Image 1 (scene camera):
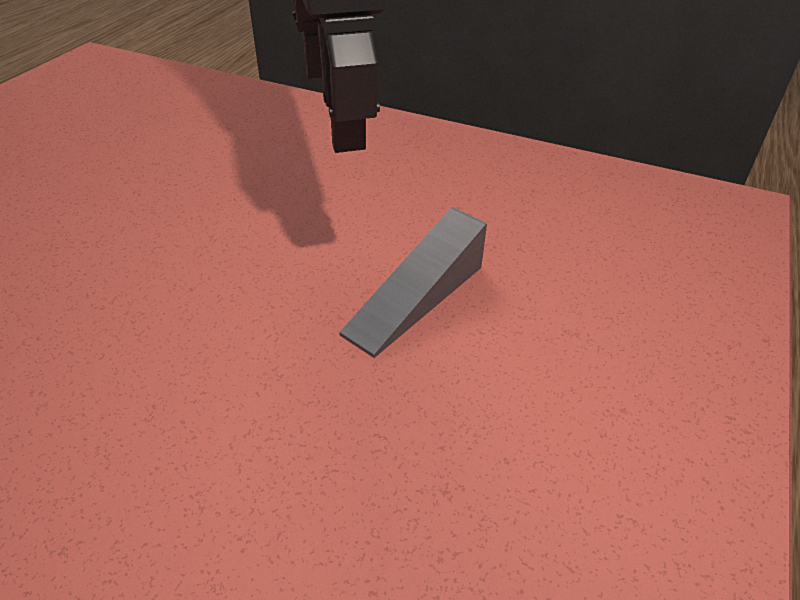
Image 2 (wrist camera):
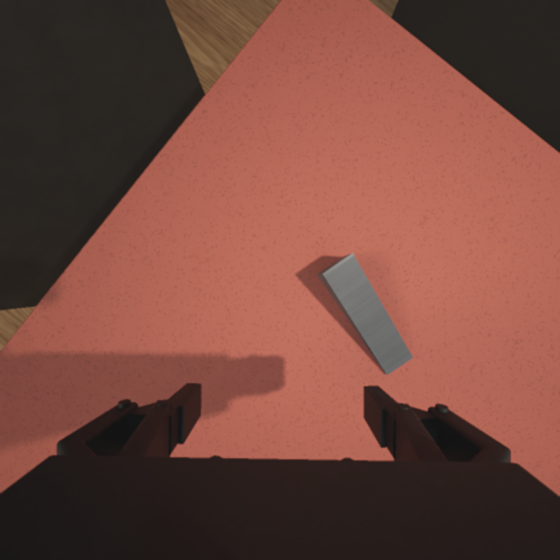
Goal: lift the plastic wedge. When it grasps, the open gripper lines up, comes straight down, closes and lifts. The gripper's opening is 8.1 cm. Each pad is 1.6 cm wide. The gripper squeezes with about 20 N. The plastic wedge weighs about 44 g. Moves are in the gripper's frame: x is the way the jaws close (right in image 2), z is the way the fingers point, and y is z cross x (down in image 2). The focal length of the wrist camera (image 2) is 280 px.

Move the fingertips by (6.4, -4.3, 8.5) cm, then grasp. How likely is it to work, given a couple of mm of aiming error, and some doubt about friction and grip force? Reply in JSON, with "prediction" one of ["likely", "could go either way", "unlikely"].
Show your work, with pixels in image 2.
Open fingertips: (312, 301) and (414, 302)
Their height above the table: 0.7 cm
Way in: clear.
The fingers overlap it by 2.2 cm from their tips.
Width at the pads: 3.9 cm
Once gripped, the pads press on it head-on.
Weight: about 44 g
Center of mass: (358, 302), 0.2 cm horizontally from the middle of where it's gripped
The pads can hold that.
Answer: {"prediction": "likely"}

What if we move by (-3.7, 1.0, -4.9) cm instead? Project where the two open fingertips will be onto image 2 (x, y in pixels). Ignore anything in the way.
(45, 493) and (291, 498)

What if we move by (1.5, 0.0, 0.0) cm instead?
(231, 399) and (393, 401)
